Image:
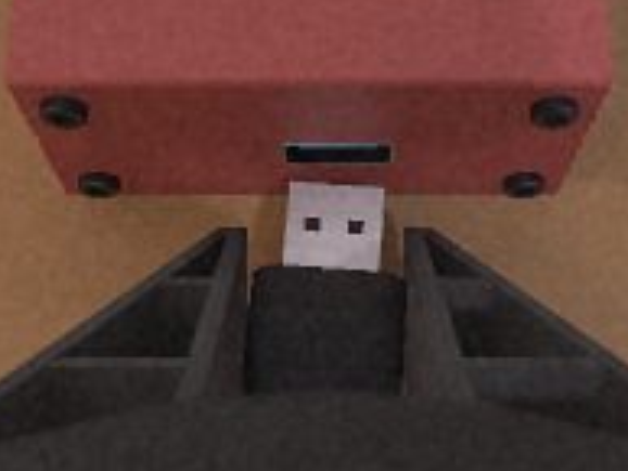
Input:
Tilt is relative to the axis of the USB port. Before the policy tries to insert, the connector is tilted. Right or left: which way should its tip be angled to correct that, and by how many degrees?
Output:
Left, 4 degrees
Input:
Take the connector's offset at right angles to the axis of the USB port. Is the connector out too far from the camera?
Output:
Yes
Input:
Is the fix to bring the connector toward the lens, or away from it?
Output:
Toward the lens, 5 mm.
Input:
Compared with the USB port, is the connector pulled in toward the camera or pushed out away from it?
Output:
Pushed out
